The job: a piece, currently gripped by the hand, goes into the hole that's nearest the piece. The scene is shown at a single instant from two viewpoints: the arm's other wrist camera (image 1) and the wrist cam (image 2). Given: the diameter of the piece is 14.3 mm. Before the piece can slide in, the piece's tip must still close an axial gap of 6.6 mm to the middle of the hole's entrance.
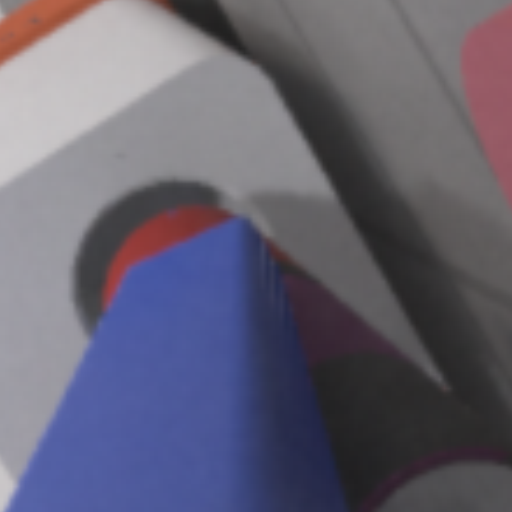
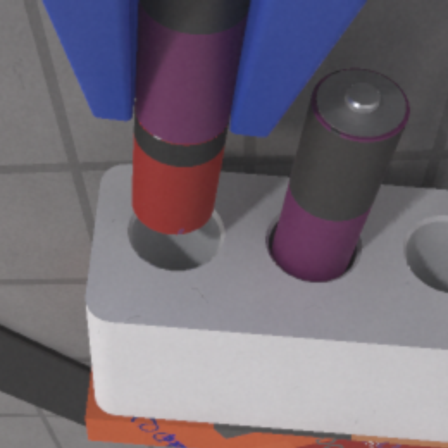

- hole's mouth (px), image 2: [176, 231]
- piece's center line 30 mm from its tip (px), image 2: [190, 30]
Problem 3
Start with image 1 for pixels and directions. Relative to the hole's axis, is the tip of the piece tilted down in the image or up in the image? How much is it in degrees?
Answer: up, 1 deg
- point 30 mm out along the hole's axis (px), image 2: [188, 79]
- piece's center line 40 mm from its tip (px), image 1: [388, 497]
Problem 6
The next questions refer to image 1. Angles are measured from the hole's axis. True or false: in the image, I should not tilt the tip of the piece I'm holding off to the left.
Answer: True
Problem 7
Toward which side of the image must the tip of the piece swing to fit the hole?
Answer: Right
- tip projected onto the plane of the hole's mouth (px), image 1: [170, 267]
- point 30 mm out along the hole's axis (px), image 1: [288, 405]
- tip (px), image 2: [172, 203]
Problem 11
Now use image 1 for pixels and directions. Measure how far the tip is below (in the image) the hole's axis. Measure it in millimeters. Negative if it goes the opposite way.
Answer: -0.9
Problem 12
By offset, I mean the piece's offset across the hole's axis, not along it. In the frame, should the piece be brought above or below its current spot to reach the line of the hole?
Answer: Below
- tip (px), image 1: [191, 291]
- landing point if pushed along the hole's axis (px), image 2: [170, 231]
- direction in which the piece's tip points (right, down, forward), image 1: [-0.20, -0.23, 0.95]
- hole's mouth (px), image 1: [176, 277]
